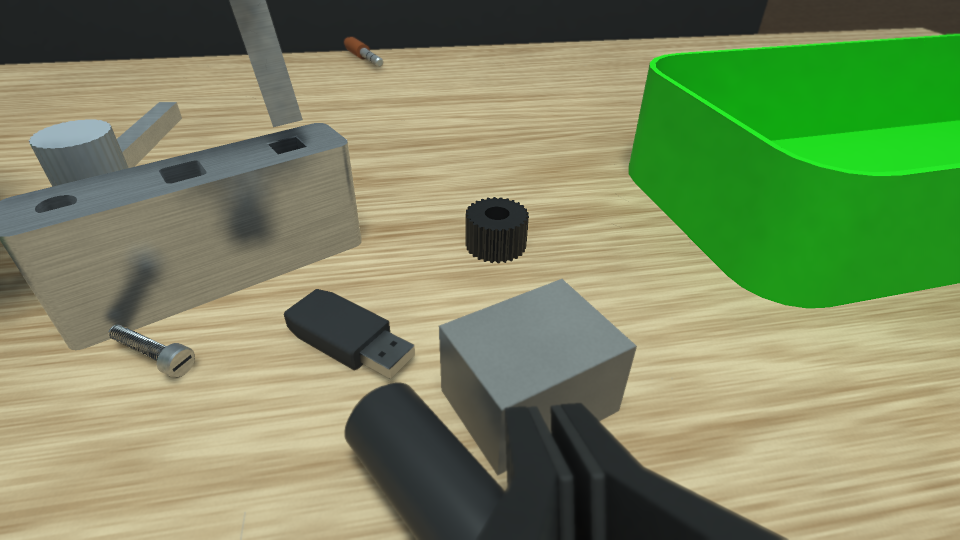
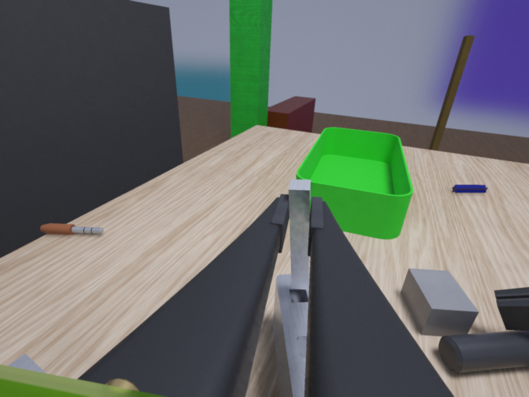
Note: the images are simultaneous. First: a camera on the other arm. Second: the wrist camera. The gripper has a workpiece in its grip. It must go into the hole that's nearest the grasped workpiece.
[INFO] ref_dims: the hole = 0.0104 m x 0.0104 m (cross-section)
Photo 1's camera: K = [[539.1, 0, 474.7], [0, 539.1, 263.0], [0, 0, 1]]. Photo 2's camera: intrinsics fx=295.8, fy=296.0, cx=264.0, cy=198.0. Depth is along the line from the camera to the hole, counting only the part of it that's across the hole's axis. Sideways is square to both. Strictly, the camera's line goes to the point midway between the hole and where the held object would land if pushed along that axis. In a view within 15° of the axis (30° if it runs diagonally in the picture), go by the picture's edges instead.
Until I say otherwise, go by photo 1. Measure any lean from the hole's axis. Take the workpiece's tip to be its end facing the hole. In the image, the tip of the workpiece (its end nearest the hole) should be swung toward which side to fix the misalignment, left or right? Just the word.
left

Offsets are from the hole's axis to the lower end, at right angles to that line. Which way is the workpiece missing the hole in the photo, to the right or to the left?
It's missing it to the right.

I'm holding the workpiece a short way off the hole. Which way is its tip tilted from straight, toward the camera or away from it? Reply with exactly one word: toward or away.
toward

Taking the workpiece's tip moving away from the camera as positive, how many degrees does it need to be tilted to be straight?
5°
